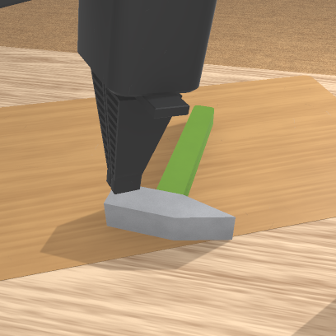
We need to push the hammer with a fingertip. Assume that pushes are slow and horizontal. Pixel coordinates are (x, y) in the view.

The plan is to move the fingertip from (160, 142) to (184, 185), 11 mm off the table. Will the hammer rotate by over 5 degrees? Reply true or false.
true
